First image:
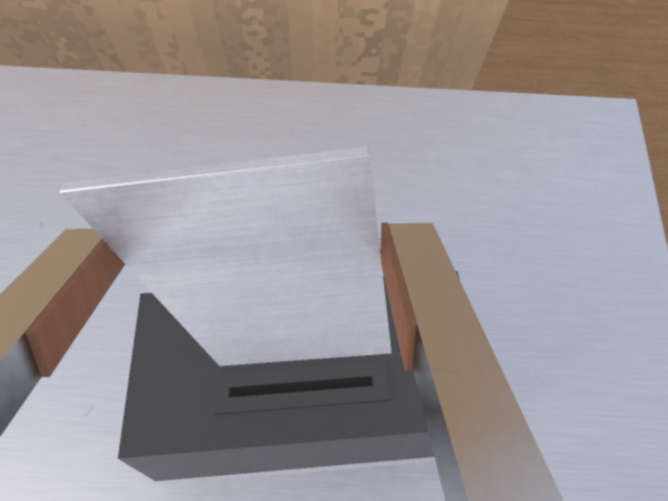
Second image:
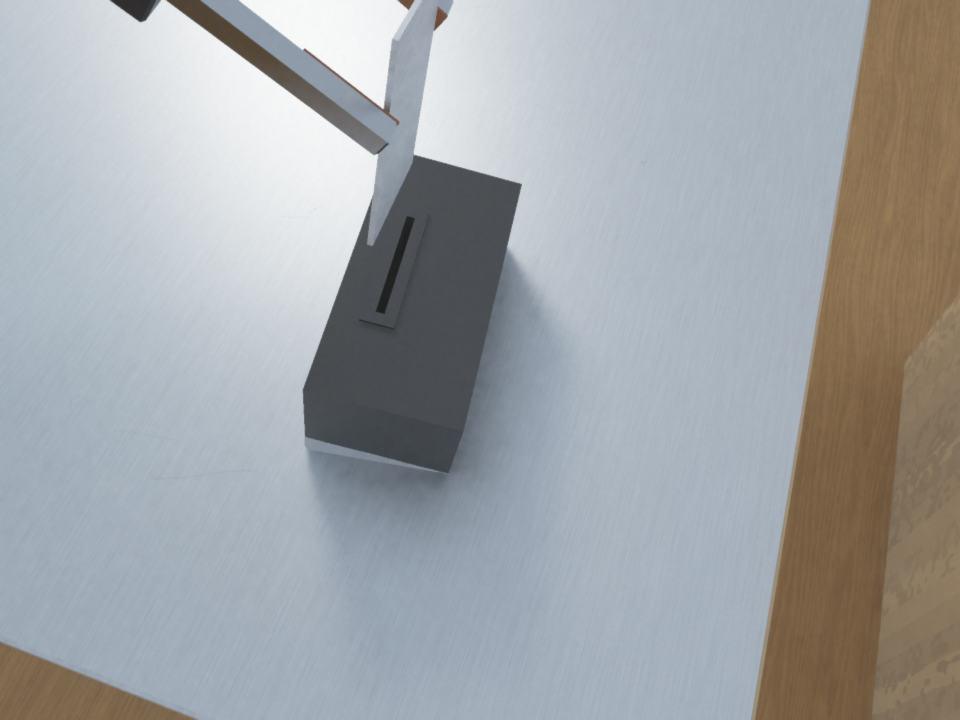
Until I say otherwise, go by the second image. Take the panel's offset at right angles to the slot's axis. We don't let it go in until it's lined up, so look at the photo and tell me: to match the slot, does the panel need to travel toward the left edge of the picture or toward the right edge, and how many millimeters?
Toward the right edge, 5.5 mm

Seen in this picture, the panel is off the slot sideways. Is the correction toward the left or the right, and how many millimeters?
Toward the right, 5.5 mm

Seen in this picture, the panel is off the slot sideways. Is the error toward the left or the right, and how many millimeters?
Toward the left, 5.5 mm

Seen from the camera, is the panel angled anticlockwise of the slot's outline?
No

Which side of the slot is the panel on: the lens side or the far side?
the lens side

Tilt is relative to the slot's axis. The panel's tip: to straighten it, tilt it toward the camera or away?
Away, by 8°.

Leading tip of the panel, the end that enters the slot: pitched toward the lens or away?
Toward the lens

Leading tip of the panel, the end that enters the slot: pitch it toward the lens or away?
Away
